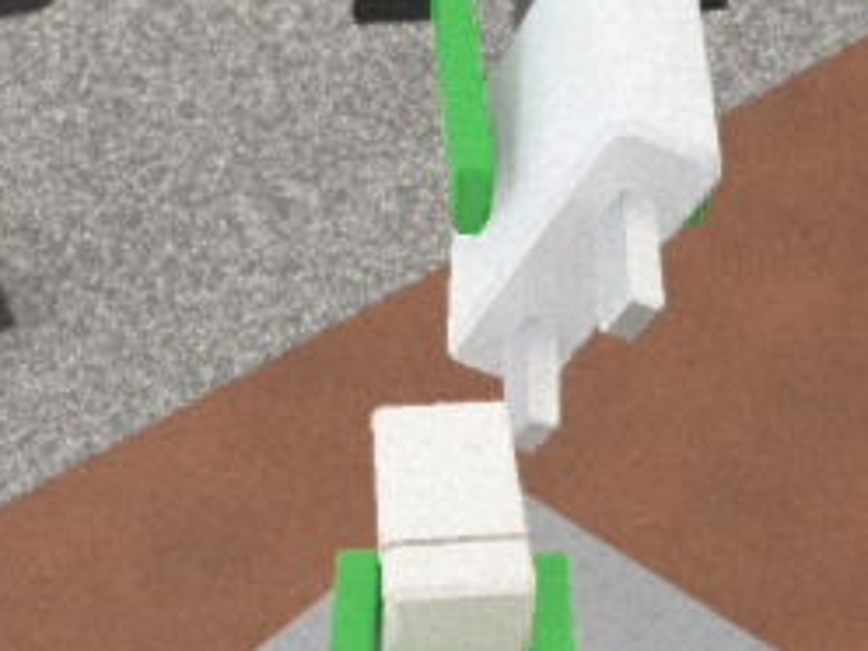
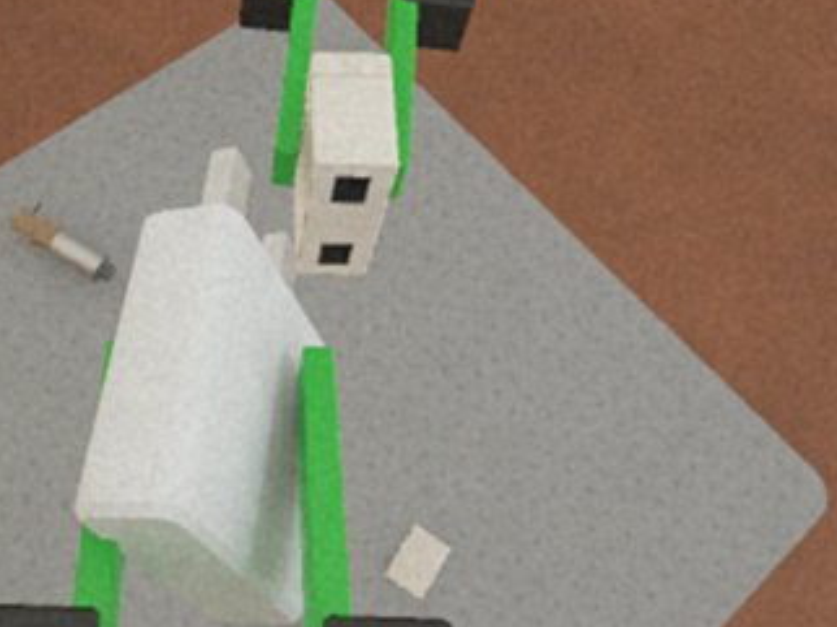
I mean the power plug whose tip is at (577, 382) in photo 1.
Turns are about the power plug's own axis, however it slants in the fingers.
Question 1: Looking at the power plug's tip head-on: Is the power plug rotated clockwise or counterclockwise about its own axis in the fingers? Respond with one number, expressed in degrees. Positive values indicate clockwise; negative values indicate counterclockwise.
24
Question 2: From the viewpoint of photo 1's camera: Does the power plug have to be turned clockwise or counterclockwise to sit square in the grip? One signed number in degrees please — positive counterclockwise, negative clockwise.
24
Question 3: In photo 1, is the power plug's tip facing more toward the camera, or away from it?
Toward
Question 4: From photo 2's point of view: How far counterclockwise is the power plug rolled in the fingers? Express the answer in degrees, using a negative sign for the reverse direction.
24
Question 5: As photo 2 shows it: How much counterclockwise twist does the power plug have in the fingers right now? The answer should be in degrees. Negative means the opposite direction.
24
